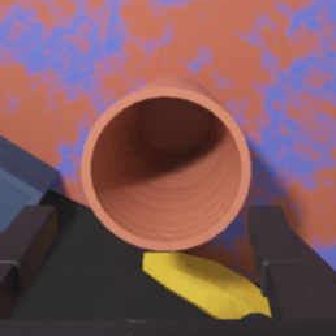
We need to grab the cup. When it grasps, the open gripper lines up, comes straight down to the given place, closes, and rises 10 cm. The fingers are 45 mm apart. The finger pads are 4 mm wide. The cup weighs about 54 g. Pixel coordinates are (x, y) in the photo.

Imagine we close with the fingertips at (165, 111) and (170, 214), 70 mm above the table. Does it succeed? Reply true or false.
false
